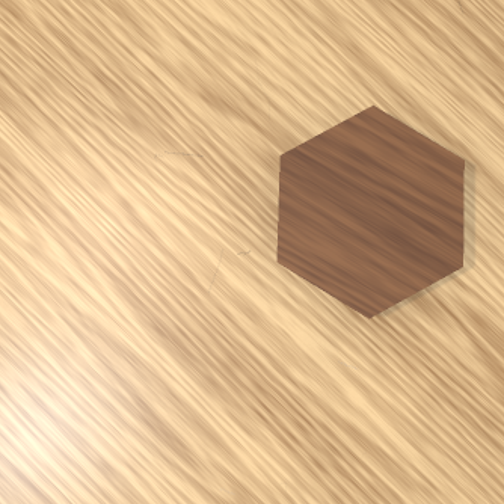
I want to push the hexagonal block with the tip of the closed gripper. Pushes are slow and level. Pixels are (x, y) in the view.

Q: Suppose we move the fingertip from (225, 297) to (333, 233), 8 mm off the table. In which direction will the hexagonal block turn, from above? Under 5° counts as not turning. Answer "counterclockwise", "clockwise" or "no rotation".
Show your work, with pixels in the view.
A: In the view, it goes mostly right.
The center of mass is at (369, 211).
The push's line passes through the center of mass.
Pushing right, through the center of mass, slides it with almost no turn.
Answer: no rotation
